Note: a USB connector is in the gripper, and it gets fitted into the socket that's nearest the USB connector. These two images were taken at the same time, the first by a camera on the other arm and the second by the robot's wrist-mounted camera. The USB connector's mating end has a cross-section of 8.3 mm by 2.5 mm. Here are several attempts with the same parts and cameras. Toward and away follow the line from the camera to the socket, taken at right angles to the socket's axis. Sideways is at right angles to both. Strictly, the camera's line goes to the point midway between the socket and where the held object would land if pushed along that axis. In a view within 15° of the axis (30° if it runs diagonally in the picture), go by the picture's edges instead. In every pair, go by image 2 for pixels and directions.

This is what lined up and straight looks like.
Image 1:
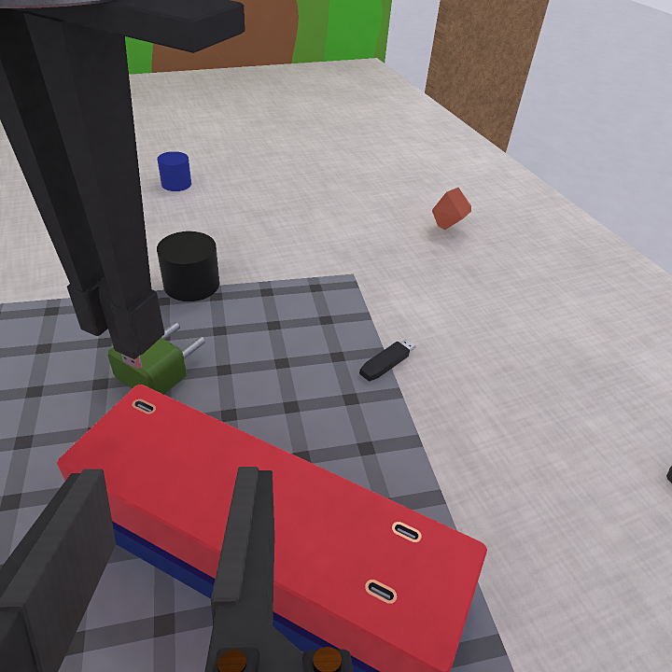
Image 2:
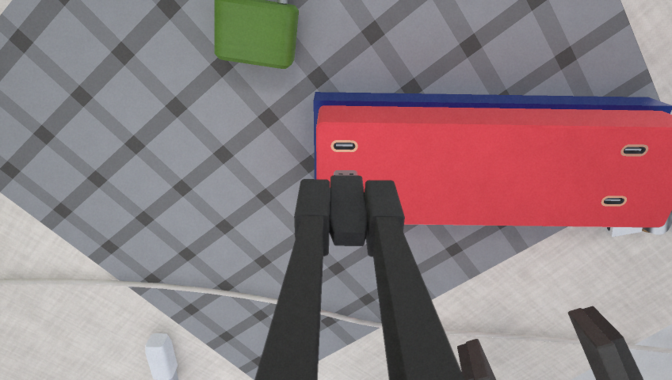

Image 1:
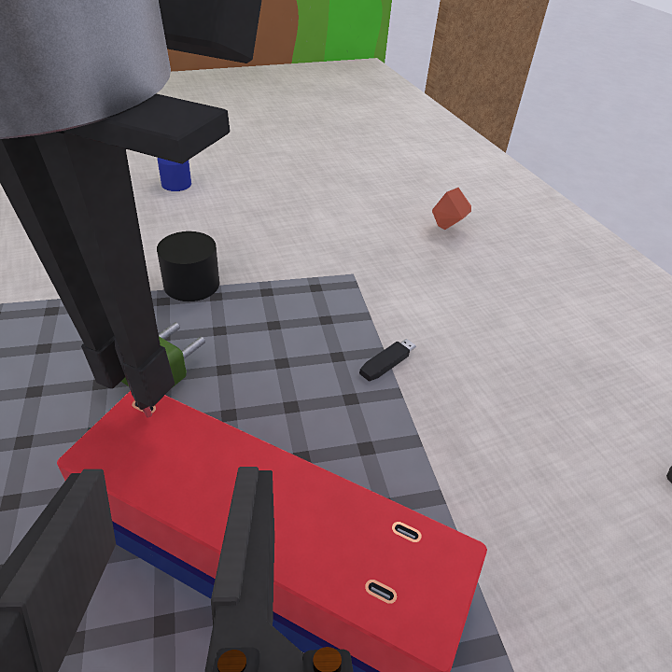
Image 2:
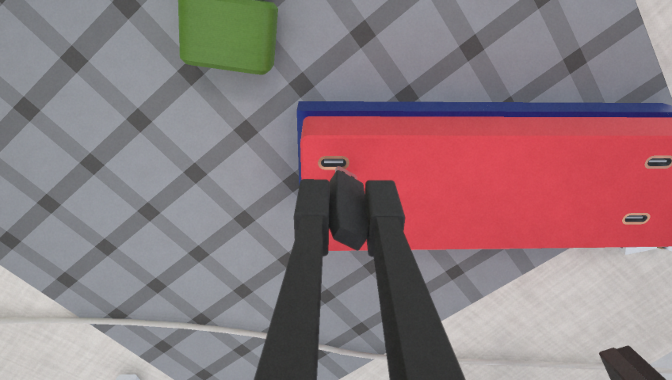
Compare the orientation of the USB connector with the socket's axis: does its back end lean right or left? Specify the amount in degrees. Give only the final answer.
Left, 3 degrees
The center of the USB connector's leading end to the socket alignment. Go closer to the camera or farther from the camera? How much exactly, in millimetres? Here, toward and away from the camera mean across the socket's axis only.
Closer, 3.3 mm
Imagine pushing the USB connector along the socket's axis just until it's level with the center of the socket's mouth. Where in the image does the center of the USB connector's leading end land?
(345, 170)

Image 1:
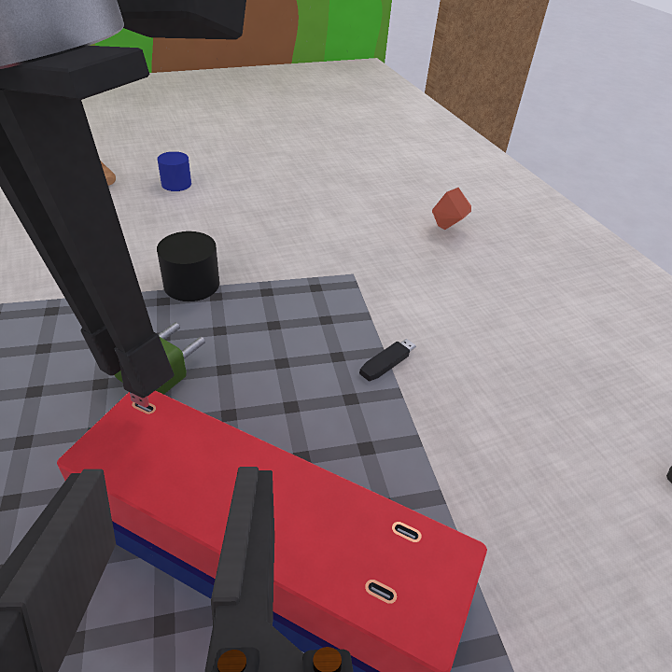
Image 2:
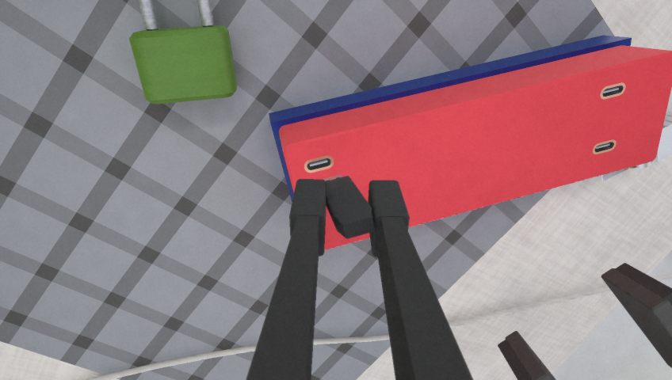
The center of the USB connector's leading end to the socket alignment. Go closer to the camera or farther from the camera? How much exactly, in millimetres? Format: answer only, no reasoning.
Closer, 4.0 mm
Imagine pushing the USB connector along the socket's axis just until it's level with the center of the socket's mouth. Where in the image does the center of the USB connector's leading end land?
(328, 171)
